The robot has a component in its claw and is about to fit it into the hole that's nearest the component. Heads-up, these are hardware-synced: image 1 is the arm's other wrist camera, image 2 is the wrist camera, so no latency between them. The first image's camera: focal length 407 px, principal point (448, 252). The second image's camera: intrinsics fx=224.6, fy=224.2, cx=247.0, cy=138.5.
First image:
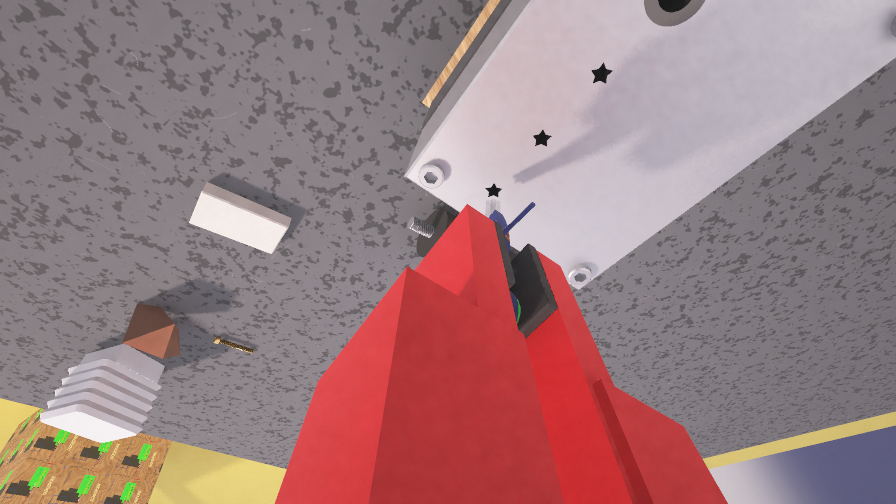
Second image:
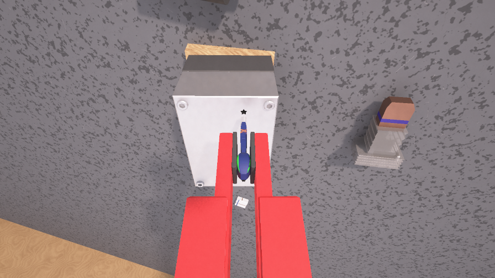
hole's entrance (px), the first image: (493, 191)
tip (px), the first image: (493, 202)
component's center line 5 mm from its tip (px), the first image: (492, 213)
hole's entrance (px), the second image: (243, 112)
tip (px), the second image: (243, 117)
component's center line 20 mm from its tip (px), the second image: (243, 139)
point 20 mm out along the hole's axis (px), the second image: (243, 132)
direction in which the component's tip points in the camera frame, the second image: [-0.01, -0.69, 0.73]
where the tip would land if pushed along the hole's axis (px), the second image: (243, 112)
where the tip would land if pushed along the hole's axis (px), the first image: (493, 191)
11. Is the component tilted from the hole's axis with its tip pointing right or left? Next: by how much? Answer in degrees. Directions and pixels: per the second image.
0°
